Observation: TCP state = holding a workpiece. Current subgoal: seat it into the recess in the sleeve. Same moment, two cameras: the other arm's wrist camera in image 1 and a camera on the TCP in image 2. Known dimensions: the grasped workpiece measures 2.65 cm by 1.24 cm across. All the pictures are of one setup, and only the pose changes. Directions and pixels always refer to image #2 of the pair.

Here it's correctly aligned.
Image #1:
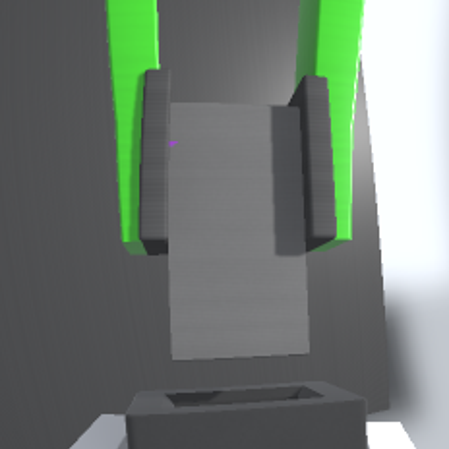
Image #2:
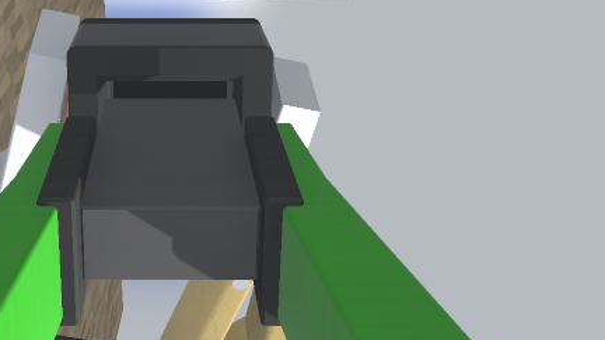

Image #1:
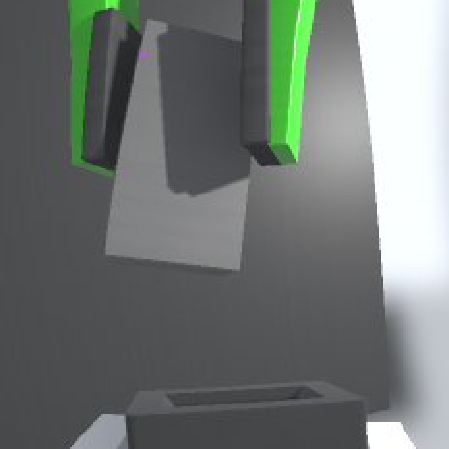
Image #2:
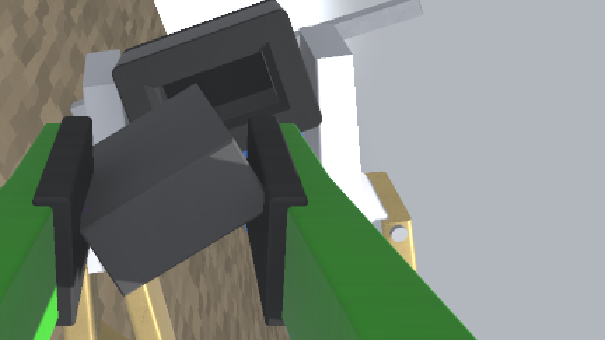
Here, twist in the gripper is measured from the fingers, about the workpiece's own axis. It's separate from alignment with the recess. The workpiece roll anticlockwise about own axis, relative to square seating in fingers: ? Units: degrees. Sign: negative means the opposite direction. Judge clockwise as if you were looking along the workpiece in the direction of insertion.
+31

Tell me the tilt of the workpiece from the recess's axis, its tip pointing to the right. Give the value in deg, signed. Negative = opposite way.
-7

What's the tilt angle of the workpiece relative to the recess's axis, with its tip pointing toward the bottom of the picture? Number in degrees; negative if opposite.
+2

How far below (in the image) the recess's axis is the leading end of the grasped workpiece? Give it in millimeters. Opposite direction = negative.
+4

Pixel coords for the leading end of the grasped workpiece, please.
(156, 140)

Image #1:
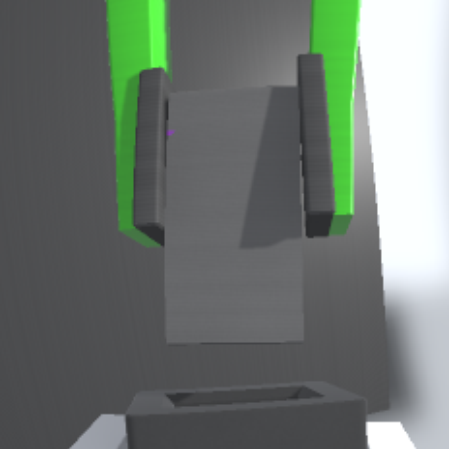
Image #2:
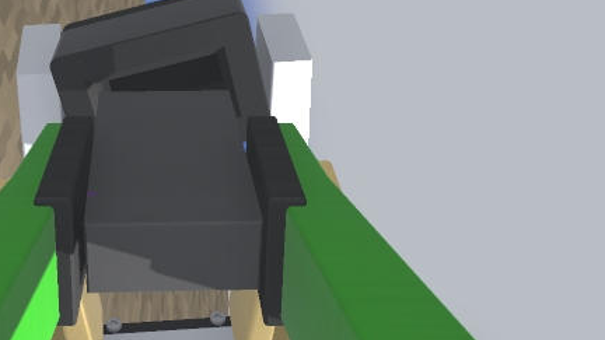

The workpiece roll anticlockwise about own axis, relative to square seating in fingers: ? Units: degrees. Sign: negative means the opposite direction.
0

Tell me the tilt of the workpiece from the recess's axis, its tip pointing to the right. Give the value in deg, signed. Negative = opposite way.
-1

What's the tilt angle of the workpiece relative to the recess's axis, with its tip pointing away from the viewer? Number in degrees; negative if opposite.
-2

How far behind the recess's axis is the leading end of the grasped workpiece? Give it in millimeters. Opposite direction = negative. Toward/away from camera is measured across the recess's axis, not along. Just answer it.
0

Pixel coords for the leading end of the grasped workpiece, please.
(164, 117)
